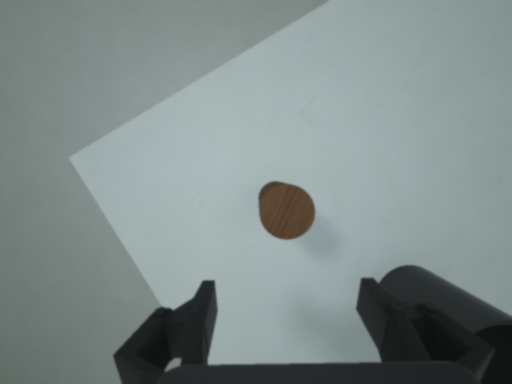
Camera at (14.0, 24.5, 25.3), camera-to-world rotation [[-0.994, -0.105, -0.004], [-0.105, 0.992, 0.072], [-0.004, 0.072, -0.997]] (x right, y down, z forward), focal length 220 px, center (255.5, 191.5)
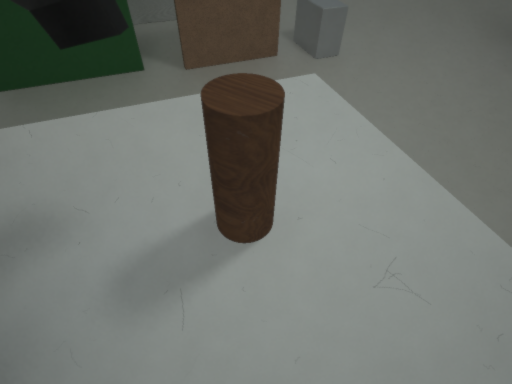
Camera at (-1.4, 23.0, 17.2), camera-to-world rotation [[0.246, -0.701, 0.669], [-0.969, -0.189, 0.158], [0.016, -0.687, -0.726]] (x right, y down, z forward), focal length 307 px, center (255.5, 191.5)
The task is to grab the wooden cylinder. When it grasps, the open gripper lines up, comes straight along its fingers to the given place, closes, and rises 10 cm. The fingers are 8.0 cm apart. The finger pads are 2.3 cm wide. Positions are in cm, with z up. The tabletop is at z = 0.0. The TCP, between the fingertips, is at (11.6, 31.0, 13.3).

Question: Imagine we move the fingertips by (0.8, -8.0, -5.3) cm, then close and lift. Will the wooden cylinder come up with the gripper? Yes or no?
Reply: No

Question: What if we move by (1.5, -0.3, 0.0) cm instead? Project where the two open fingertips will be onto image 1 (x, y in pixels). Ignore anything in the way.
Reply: (191, 289) and (333, 287)
